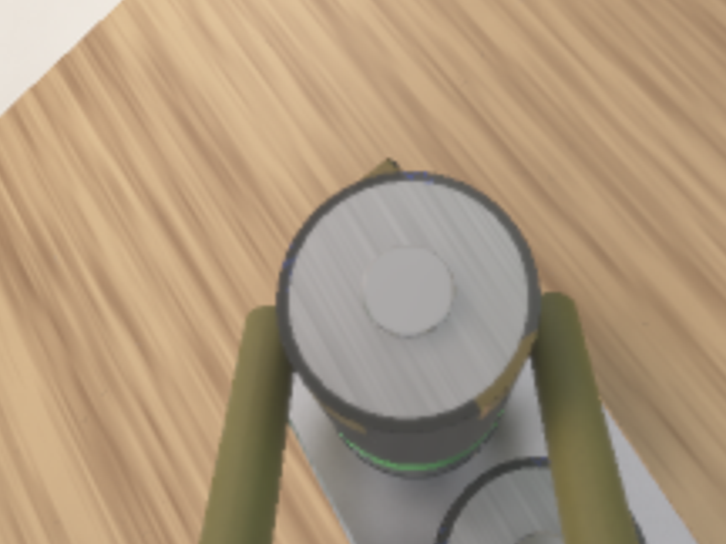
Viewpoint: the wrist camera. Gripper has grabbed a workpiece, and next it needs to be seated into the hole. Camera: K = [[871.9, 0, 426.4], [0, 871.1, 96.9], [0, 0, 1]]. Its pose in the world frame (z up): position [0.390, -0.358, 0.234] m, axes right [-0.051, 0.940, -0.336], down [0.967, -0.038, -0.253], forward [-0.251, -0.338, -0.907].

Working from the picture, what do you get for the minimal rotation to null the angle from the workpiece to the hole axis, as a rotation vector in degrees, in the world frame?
[0, 0, 0]
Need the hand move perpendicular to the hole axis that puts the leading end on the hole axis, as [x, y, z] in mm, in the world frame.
[-0.1, 0.0, 0.0]
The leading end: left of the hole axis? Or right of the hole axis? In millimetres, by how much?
0.0 mm
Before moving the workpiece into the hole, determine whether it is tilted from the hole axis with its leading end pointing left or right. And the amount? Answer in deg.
Left, 0.1°
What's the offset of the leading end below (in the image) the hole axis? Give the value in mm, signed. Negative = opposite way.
0.1
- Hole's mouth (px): (416, 380)
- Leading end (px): (416, 380)
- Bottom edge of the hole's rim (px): (415, 478)
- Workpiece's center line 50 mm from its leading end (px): (410, 313)
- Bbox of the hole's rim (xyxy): [325, 291, 506, 478]
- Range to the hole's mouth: 17.1 cm
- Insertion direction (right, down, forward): [0.01, 0.47, 0.88]
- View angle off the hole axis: 10.1°
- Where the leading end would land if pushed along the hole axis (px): (416, 380)
